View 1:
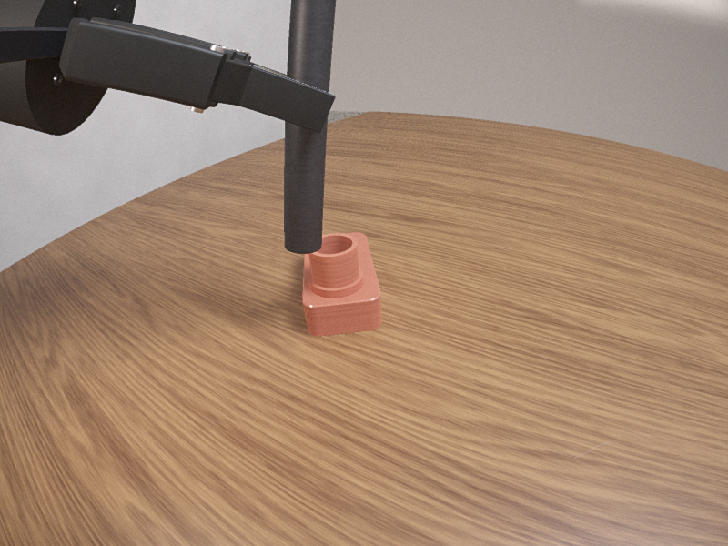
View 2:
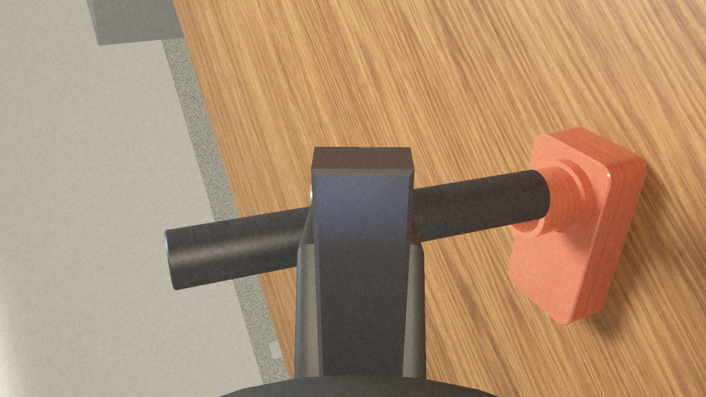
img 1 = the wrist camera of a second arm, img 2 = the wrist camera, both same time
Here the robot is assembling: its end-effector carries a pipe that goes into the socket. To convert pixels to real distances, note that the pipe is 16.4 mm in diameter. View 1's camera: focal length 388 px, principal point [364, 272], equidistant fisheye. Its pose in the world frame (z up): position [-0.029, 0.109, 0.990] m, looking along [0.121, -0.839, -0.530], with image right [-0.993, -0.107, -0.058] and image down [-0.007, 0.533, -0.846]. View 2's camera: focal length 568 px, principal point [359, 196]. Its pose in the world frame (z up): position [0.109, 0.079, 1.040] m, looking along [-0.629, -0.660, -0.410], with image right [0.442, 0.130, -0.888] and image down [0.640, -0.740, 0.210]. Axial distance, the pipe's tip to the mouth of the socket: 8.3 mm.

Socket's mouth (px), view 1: [332, 244]
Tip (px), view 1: [303, 245]
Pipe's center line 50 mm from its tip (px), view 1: [305, 130]
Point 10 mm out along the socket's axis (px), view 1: [330, 225]
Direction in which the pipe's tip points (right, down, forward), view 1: [-0.08, 0.86, 0.50]
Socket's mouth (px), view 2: [520, 206]
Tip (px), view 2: [534, 194]
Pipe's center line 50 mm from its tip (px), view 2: [392, 220]
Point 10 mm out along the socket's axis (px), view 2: [498, 213]
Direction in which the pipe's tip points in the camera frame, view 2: [0.94, -0.16, 0.29]
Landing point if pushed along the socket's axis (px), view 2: [553, 189]
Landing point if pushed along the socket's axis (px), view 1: [305, 261]
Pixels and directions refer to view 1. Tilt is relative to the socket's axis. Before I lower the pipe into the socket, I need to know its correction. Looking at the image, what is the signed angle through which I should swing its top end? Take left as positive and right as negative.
8°
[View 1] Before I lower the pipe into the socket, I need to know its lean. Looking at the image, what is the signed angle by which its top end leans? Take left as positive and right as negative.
-8°
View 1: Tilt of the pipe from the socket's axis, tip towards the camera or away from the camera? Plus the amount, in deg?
0 degrees
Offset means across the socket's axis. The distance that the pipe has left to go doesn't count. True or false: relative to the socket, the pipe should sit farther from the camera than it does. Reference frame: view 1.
True
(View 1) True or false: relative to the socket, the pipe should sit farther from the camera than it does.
True
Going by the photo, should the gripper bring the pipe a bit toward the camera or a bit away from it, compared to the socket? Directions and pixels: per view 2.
A bit away from the camera, 18.6 mm.
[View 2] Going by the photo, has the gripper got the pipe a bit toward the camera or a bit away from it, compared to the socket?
A bit toward the camera, 18.6 mm.
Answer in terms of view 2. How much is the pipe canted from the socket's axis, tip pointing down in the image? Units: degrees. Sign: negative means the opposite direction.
4
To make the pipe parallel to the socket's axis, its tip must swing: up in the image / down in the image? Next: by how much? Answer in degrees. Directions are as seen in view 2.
Up, 4 degrees
